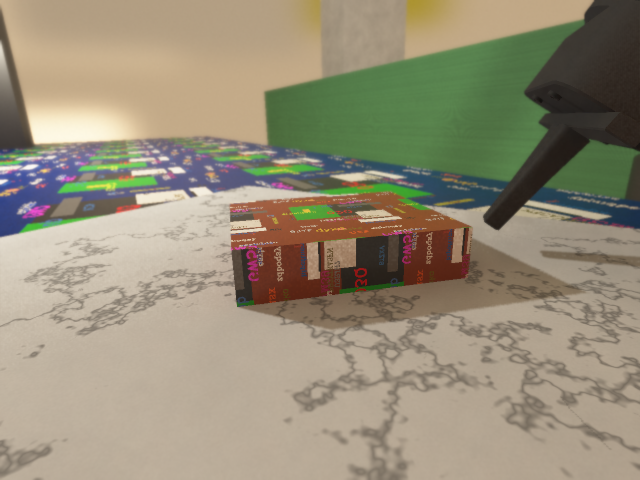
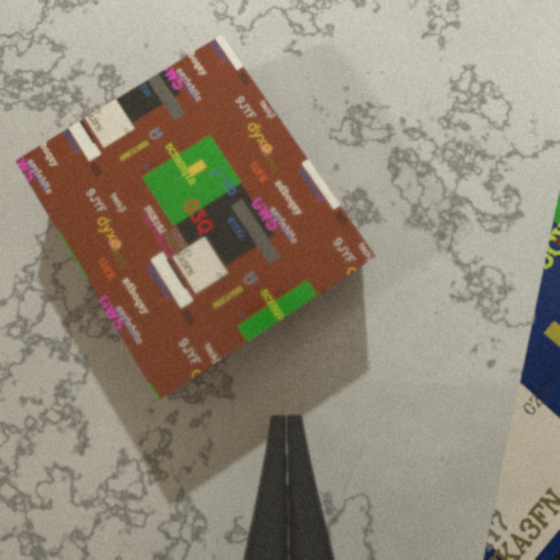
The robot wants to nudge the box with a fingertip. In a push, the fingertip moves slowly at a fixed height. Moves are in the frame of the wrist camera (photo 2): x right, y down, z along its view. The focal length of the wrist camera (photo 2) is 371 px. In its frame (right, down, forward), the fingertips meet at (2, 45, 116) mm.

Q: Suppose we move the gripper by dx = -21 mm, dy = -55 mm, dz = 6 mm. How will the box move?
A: It slides along with almost no turn.

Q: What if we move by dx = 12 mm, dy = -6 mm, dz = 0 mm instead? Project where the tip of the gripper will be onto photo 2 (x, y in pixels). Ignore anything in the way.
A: (323, 401)

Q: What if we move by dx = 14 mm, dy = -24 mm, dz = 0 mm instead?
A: (331, 346)

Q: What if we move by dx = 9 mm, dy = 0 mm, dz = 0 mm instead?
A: (313, 422)
